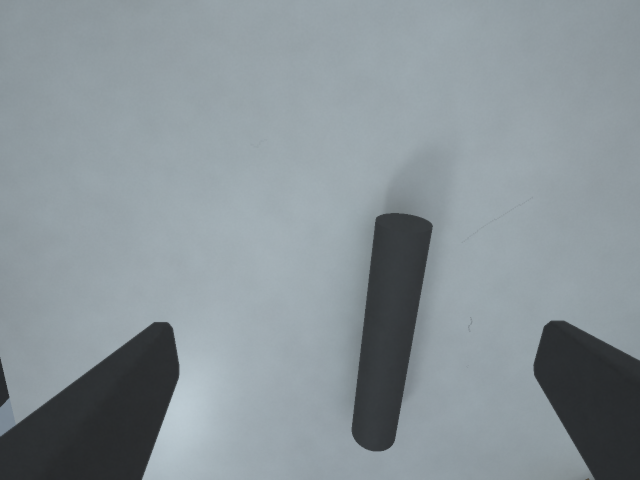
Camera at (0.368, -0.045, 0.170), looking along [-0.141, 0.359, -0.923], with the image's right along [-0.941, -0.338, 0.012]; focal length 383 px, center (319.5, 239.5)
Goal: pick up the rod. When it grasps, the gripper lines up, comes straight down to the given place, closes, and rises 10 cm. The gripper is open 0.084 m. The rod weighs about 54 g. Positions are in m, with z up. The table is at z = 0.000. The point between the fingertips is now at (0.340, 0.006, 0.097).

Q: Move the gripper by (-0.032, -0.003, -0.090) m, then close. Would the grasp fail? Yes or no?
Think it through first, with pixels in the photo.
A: Open fingertips: (312, 234) and (495, 234)
Their height above the table: 0.007 m
Way in: clear.
The fingers overlap it by 0.017 m from their tips.
Width at the pads: 0.024 m
Once gripped, the pads press on it head-on.
Weight: about 54 g
Center of mass: (386, 340), 0.056 m horizontally from the middle of where it's gripped
The pads can hold that.
Answer: No

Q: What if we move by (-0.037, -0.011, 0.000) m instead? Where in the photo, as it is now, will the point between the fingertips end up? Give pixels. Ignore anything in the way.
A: (520, 354)

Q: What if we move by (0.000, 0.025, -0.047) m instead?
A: (319, 318)
